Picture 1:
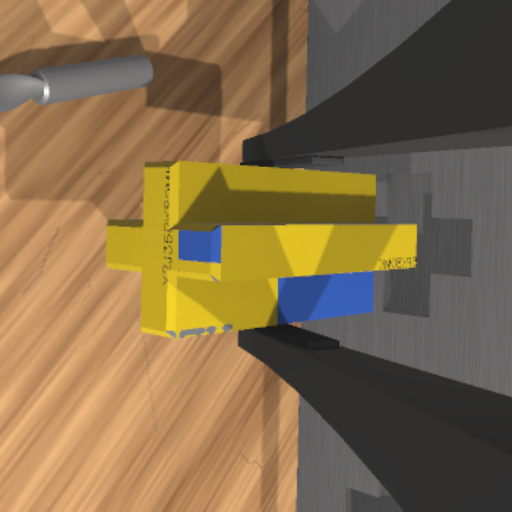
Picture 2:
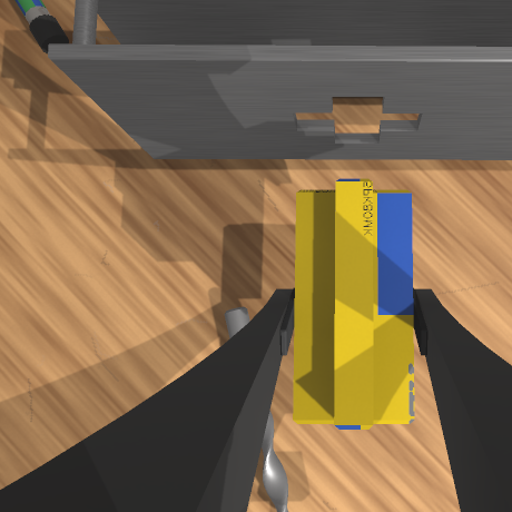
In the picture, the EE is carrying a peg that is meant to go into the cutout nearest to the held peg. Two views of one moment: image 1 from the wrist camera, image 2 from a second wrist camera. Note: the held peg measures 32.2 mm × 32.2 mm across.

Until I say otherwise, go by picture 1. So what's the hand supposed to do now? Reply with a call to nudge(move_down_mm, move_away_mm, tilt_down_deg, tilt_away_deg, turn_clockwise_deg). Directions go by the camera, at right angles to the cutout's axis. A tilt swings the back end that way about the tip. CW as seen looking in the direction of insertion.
nudge(0.9, 0.8, 0, 0, 0)
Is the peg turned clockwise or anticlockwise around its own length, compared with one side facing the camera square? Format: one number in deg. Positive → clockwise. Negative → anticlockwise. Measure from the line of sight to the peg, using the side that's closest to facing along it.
4
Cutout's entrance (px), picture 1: (406, 244)
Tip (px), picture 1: (360, 242)
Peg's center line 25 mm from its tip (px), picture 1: (293, 244)
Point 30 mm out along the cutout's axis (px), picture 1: (335, 246)
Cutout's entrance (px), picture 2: (357, 122)
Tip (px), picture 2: (354, 193)
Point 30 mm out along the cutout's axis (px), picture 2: (357, 223)
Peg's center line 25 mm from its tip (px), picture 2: (354, 279)
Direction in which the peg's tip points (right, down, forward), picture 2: [0.00, -0.99, 0.14]
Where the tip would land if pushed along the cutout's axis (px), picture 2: (354, 121)
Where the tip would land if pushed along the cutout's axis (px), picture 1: (409, 240)
